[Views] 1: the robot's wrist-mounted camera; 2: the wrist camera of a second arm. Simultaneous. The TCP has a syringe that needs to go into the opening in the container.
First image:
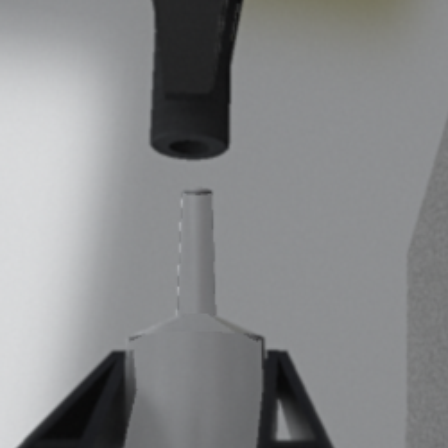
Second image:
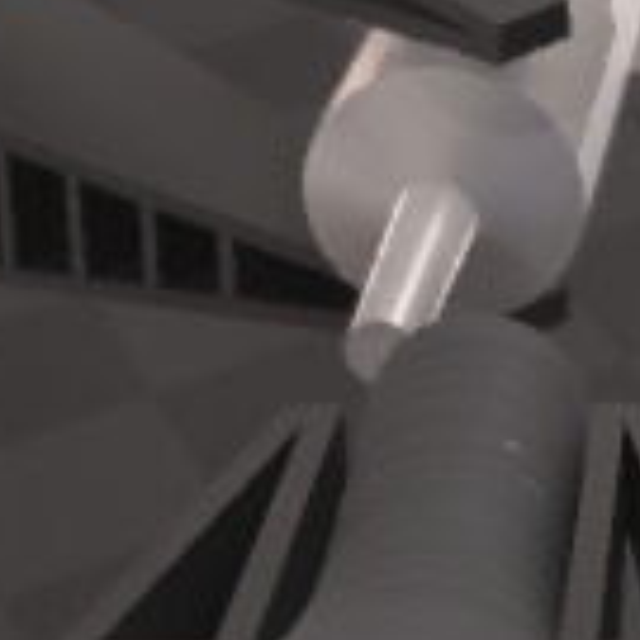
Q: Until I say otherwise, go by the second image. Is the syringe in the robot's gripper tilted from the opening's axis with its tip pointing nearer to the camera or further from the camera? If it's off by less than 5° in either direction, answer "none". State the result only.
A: none

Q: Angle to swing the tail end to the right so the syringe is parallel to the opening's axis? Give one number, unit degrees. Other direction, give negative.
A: -4

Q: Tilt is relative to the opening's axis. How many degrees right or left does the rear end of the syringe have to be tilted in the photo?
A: 4° left.

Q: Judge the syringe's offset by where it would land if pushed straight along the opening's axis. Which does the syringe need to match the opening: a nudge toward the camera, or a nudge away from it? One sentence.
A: It needs a nudge toward the camera.

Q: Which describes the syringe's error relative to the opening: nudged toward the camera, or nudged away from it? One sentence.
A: It's nudged away from the camera.
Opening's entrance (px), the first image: [189, 147]
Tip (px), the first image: [197, 191]
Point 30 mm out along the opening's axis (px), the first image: [182, 356]
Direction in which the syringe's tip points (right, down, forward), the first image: [-0.02, -0.98, 0.22]
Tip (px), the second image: [380, 352]
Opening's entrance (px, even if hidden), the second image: [480, 406]
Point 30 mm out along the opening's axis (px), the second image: [529, 155]
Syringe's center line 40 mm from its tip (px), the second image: [494, 73]
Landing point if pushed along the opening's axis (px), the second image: [358, 436]
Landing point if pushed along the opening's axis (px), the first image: [199, 131]

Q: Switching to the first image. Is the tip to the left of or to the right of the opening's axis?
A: Right

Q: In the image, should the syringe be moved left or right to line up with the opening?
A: Left

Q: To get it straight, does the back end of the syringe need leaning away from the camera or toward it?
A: Toward the camera

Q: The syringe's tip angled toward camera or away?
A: toward
